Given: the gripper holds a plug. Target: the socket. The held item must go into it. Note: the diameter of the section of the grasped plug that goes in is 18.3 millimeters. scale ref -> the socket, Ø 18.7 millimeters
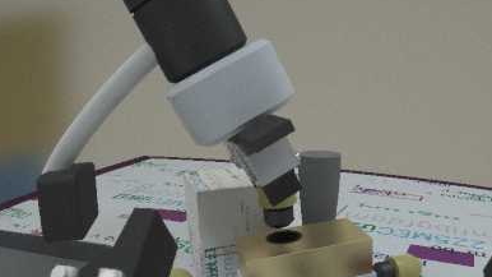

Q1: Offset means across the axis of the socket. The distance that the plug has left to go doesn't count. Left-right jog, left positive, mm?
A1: -2 mm
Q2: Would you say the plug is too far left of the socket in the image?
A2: Yes
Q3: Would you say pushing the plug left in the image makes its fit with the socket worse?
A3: Yes
